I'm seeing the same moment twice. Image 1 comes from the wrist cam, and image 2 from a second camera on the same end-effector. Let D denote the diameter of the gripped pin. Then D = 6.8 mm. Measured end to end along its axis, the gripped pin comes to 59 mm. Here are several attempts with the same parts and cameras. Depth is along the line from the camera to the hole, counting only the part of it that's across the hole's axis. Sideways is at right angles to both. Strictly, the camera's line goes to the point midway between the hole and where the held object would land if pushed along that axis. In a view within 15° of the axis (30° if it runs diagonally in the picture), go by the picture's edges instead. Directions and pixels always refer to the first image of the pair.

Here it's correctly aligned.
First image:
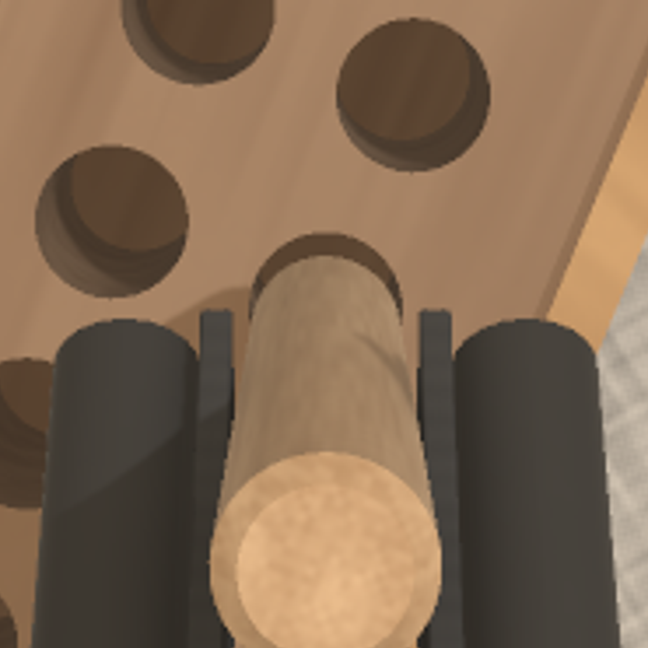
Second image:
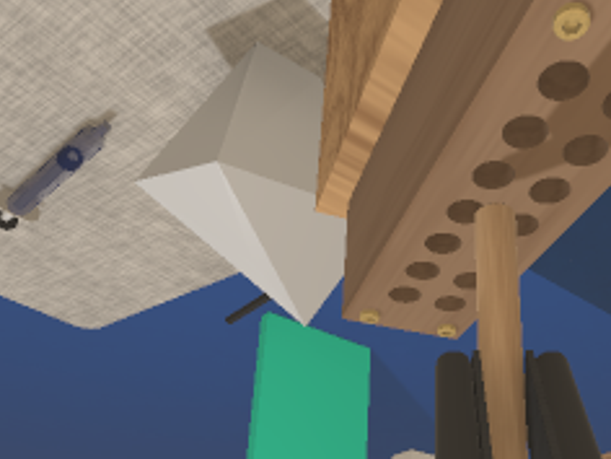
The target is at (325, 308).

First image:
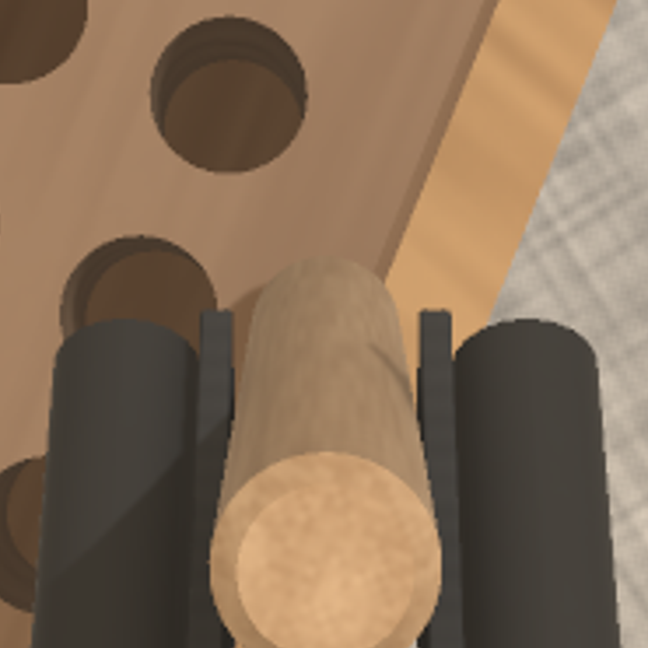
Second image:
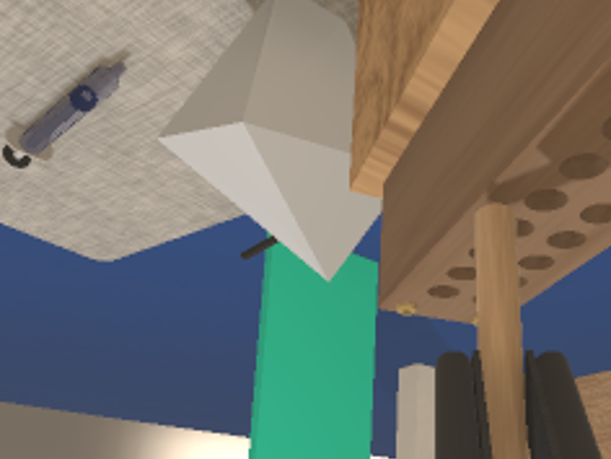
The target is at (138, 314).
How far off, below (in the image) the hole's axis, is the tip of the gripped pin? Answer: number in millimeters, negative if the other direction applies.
0.6
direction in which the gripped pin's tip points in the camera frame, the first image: [0.00, -0.09, 1.00]

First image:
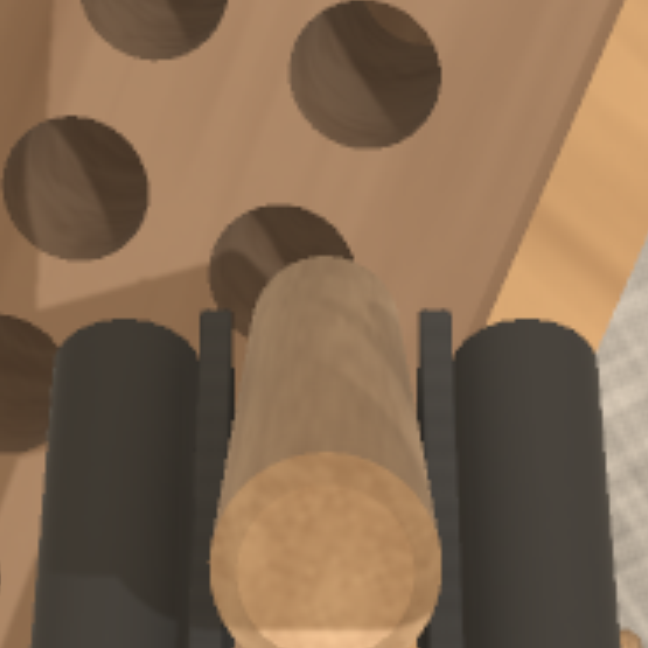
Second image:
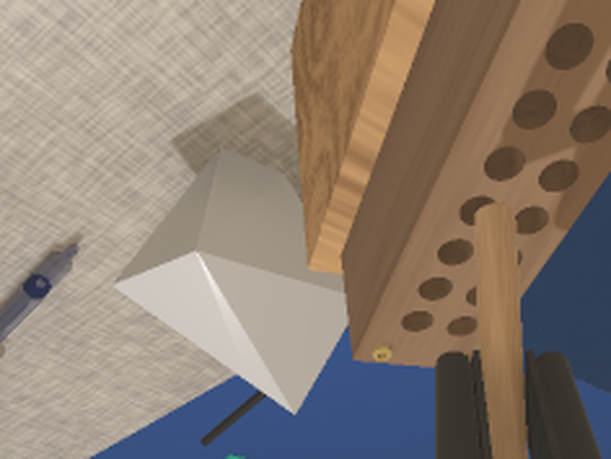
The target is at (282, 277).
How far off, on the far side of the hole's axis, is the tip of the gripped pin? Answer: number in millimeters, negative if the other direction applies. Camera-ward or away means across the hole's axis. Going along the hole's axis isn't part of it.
-2.5
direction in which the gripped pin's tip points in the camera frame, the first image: [0.00, -0.09, 1.00]
